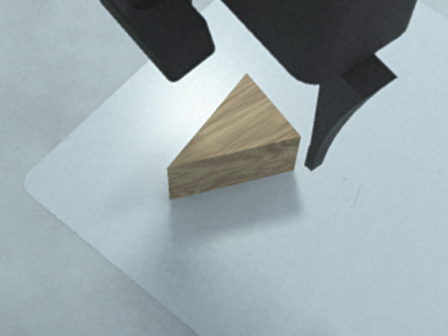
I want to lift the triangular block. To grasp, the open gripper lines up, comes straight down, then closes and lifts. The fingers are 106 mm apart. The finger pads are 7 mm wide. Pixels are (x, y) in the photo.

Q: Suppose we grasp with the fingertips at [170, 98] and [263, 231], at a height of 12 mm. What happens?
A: It's held firmly, and lifts cleanly.
